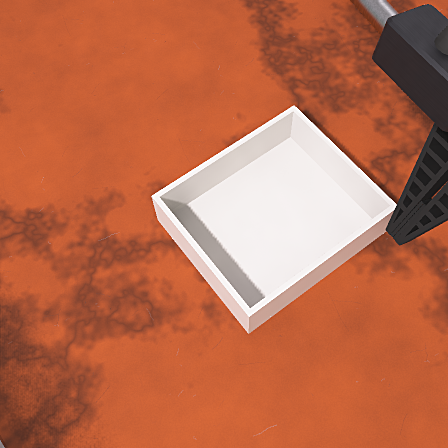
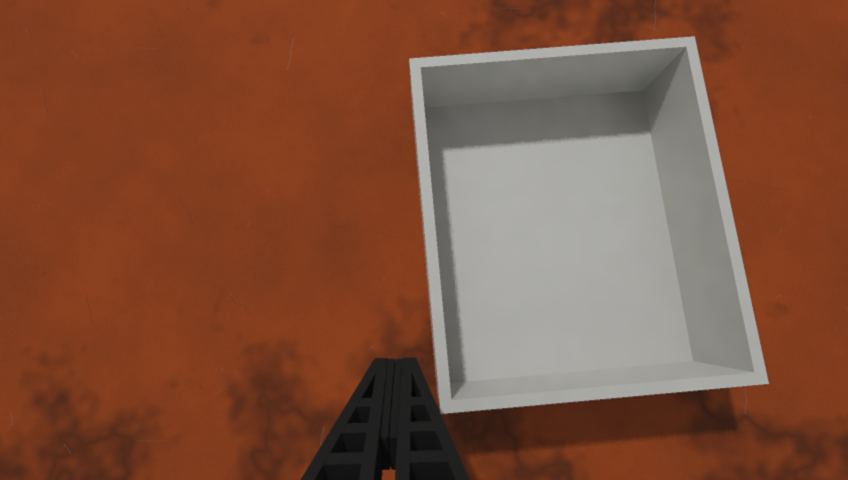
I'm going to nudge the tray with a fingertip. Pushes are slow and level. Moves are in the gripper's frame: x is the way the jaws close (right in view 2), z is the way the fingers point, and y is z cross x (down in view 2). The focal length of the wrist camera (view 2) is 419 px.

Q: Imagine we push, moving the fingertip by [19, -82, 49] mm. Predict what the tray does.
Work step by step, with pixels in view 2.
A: The push goes from [395, 372] to [441, 114].
In view 2, it goes mostly up.
The center of mass is at [556, 224]. Projected to the push's height, it's at [572, 214].
The push's line passes left of the center of mass.
Pushing up, left of the center of mass, turns it clockwise.
Answer: It slides, and turns clockwise by about 10° (seen from above).

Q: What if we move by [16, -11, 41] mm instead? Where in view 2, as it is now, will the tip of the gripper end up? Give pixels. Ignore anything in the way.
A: [436, 289]

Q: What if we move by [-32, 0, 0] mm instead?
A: [303, 374]
